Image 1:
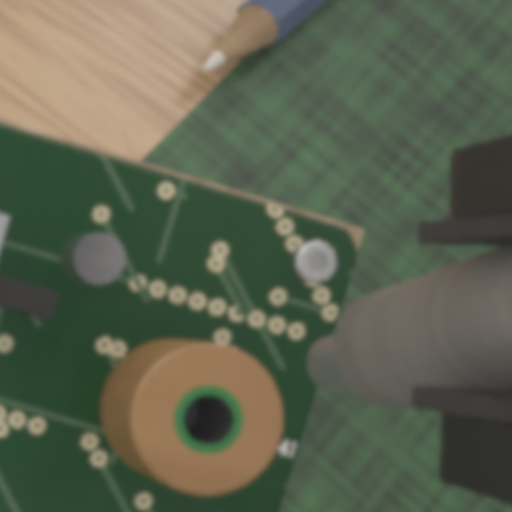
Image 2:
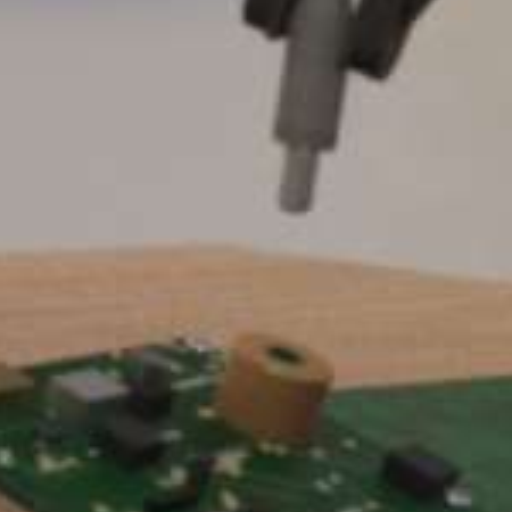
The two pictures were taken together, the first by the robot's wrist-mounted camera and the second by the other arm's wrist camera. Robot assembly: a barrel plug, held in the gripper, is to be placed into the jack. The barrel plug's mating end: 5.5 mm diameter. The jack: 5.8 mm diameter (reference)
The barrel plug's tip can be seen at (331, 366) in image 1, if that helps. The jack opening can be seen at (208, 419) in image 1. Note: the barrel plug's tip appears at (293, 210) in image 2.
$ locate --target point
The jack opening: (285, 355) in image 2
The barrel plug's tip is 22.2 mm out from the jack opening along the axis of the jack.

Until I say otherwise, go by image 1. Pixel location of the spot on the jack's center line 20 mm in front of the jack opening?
(287, 441)
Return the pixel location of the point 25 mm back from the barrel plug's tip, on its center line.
(495, 323)
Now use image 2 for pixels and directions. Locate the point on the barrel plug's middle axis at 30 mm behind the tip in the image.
(322, 22)
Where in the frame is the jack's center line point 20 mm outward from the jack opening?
(325, 245)
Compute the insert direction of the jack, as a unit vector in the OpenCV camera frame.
[-0.35, 0.85, 0.39]
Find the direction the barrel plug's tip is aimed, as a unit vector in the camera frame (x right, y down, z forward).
[-0.17, 0.92, 0.36]
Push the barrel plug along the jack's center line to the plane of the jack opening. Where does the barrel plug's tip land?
(250, 333)
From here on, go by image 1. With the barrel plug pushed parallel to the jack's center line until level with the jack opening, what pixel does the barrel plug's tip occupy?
(236, 354)
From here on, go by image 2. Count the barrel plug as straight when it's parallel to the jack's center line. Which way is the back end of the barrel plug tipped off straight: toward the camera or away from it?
The back end is tipped away from the camera.
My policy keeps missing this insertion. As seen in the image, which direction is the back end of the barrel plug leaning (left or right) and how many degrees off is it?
Left, 10 degrees
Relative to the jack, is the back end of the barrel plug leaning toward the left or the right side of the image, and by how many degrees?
Toward the left side, 10 degrees
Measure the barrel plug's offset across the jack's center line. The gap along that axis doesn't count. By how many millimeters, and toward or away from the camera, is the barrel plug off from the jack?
4.6 mm away from the camera.
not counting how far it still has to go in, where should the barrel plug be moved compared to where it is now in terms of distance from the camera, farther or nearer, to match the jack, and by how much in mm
nearer, 4.6 mm
